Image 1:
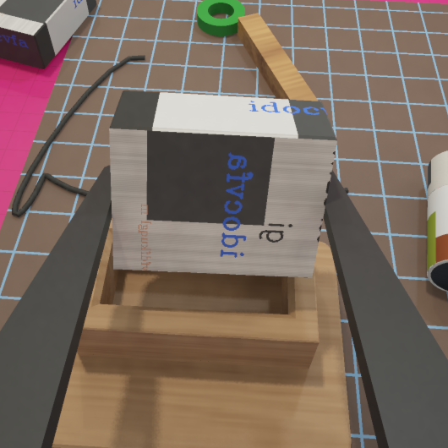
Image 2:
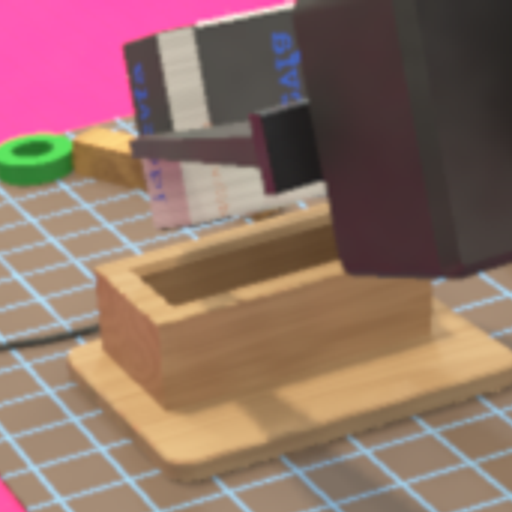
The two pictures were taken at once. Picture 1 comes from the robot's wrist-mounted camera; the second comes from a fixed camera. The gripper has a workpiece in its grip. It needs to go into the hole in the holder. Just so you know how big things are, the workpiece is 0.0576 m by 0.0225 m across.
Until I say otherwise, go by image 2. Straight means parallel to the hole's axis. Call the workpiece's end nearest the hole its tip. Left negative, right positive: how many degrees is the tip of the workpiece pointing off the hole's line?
7°

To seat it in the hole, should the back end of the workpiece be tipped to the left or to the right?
right

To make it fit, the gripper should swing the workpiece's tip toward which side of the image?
Left

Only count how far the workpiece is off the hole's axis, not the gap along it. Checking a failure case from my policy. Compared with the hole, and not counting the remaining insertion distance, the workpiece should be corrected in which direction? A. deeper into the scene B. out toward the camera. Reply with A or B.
B

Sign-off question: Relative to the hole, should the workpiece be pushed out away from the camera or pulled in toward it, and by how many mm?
In toward the camera, 3.6 mm

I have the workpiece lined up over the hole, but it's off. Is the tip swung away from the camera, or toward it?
Toward the camera.

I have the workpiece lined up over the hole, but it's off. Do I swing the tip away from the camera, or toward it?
Away from the camera.

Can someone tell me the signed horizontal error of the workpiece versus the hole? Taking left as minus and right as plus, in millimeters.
+4.2 mm
